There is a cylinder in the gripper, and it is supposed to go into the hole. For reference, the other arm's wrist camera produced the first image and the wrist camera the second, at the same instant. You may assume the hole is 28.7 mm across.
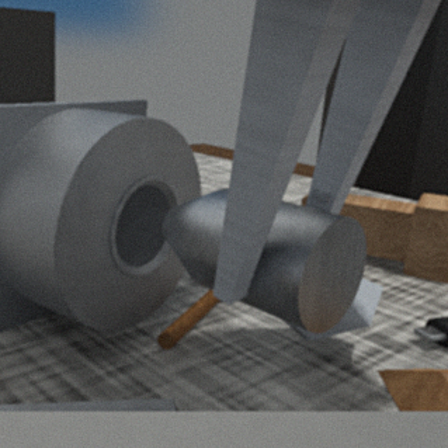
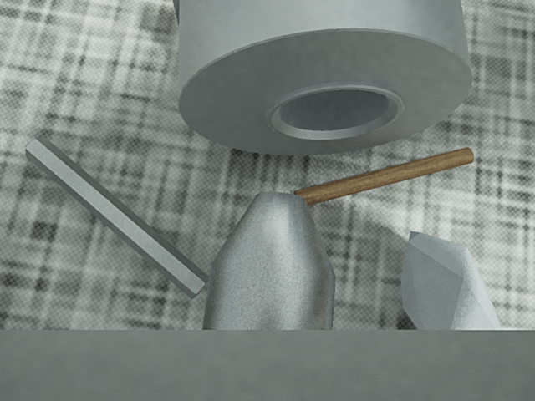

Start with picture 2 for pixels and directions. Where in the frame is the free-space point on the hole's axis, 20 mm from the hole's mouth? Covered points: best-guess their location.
[338, 191]
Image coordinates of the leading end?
[280, 198]
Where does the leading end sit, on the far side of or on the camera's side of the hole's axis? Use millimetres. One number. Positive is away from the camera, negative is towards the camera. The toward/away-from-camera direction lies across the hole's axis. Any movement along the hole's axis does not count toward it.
-12.2
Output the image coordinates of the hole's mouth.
[333, 118]
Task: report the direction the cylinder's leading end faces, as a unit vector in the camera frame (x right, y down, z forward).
[0.11, -0.97, 0.22]
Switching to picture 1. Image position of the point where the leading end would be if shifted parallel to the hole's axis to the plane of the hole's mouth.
[117, 207]
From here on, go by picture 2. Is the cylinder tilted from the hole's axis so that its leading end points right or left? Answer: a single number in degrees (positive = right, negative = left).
7.8
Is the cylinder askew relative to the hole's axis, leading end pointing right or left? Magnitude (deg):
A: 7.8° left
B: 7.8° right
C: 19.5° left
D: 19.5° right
B
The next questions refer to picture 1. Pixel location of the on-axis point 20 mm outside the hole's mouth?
[196, 241]
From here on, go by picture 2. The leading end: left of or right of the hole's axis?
left
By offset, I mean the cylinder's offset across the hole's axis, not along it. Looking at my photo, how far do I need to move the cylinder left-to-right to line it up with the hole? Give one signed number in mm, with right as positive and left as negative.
+13.8 mm
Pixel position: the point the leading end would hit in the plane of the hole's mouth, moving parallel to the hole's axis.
[277, 102]
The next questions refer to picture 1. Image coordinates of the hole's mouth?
[148, 227]
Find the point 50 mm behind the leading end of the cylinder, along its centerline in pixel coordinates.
[331, 275]
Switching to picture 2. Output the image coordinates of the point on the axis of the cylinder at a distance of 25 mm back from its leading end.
[268, 311]
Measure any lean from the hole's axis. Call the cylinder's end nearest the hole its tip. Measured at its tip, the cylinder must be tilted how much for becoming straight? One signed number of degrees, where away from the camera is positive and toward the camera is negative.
-1.8°
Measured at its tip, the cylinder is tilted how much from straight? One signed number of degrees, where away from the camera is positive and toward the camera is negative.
+1.8°
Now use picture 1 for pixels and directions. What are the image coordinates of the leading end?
[176, 223]
